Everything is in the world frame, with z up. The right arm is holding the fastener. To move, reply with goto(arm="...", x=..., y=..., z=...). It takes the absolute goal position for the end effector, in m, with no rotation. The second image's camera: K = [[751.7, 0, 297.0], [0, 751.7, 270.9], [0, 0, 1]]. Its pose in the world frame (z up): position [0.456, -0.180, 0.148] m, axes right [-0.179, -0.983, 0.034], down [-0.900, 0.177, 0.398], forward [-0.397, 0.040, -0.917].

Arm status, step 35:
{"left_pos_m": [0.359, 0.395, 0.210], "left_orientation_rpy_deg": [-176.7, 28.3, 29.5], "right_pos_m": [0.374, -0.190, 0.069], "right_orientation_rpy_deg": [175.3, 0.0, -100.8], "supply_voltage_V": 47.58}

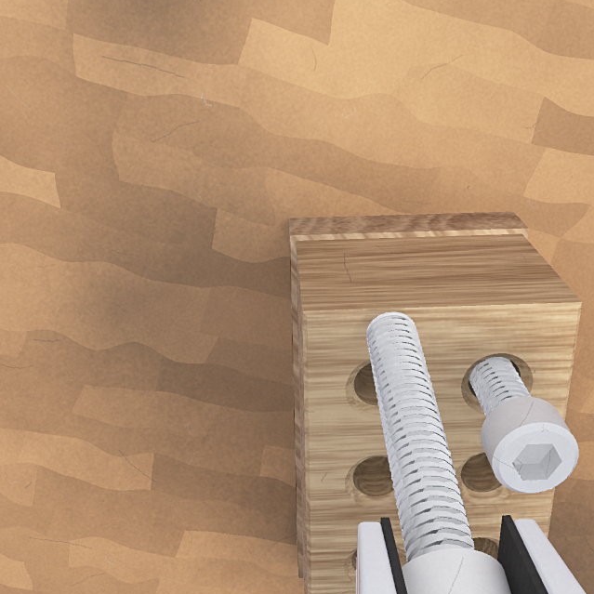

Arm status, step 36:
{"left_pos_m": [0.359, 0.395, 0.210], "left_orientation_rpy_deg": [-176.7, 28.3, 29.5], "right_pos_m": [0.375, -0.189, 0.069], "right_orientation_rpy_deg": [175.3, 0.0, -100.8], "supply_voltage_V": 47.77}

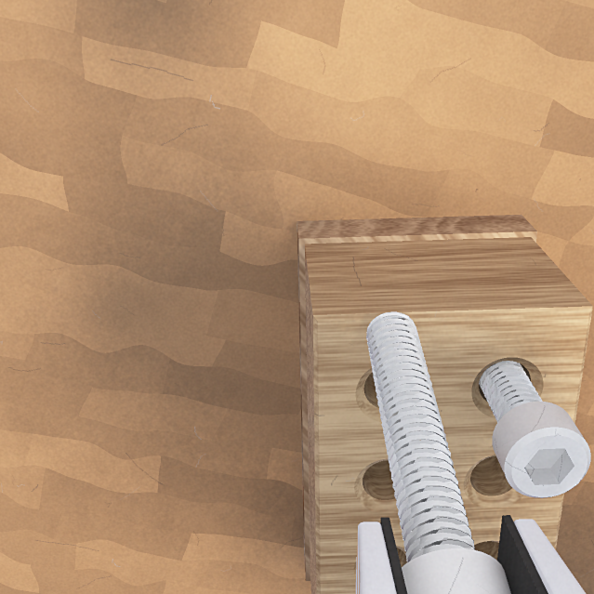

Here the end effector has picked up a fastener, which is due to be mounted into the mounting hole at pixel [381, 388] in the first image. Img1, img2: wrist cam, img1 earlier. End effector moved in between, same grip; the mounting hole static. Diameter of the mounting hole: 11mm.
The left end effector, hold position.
goto(arm="left", x=0.359, y=0.395, z=0.210)
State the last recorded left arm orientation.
[-176.7, 28.3, 29.5]
